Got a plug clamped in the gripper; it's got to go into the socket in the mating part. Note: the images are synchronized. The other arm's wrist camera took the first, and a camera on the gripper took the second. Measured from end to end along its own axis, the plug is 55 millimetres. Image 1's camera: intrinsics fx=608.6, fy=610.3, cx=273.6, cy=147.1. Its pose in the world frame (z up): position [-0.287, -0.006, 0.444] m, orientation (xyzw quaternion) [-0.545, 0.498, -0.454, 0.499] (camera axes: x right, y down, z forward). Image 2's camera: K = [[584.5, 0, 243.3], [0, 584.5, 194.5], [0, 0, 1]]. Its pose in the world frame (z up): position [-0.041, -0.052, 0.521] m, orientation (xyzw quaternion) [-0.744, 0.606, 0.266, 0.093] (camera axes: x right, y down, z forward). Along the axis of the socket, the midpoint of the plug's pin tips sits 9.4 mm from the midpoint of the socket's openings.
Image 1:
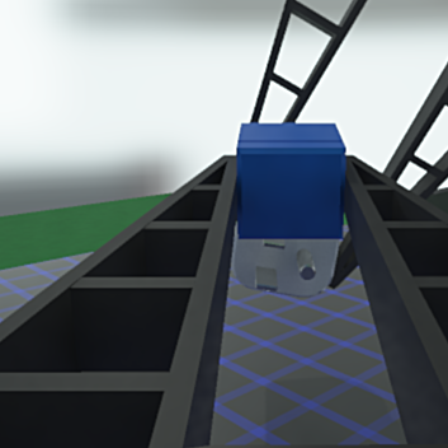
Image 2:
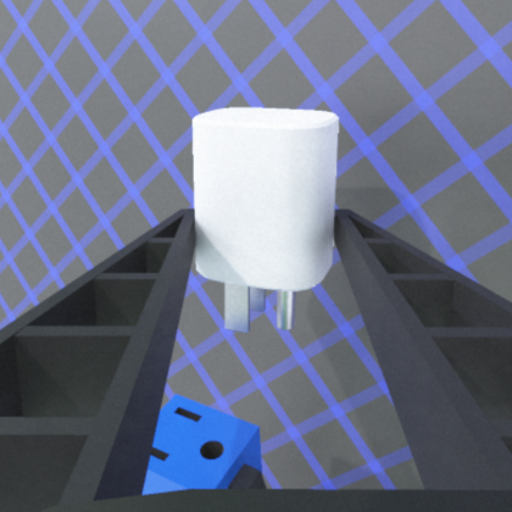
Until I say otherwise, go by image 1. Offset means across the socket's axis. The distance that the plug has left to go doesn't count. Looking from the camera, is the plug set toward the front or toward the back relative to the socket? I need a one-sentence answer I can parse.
It is set toward the back.
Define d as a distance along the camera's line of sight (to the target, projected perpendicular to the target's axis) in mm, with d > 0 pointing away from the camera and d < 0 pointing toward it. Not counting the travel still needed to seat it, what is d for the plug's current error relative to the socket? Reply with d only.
35
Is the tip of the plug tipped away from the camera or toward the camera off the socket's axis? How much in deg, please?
toward, 8.2 degrees
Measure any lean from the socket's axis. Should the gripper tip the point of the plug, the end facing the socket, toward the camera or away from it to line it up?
Away from it
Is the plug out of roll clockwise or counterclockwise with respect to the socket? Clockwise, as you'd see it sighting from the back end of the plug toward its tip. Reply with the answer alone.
counterclockwise
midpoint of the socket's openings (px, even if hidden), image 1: [287, 163]
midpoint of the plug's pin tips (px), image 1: [287, 269]
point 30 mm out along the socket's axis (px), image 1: [285, 133]
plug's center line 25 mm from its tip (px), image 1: [284, 244]
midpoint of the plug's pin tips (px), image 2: [264, 323]
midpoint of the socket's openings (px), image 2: [190, 440]
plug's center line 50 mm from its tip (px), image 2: [266, 136]
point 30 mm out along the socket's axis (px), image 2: [176, 329]
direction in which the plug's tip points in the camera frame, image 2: [0.00, 0.97, 0.26]
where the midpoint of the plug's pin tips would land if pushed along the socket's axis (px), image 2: [265, 352]
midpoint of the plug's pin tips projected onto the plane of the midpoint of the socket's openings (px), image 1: [288, 285]
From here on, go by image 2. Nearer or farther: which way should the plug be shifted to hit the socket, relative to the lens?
Nearer
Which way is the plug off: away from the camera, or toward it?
away
